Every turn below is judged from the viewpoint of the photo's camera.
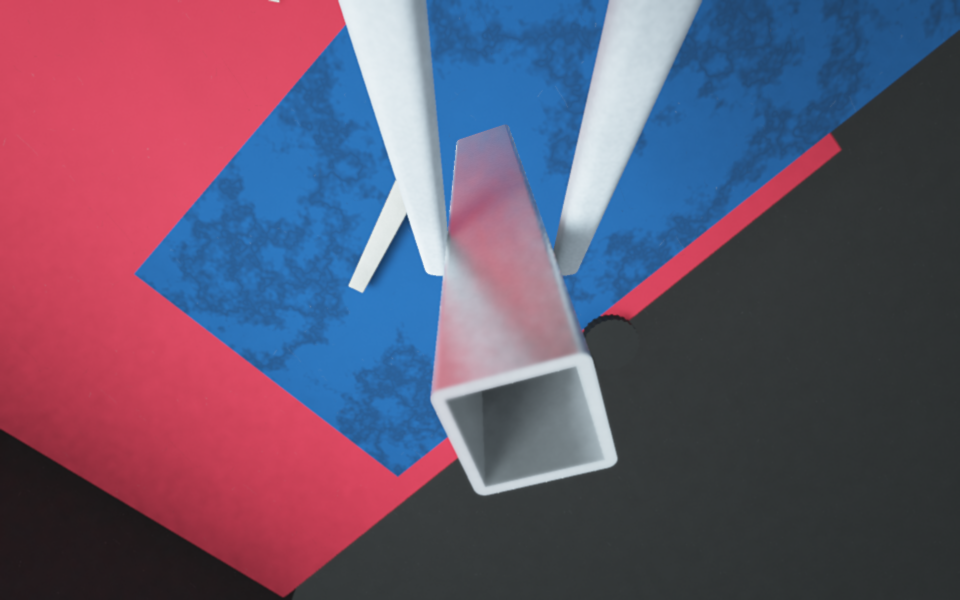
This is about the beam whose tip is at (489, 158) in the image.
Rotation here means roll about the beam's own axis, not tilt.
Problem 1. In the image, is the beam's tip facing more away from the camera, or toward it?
away
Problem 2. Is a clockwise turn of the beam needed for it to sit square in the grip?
yes
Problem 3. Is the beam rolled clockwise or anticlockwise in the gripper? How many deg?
18° anticlockwise
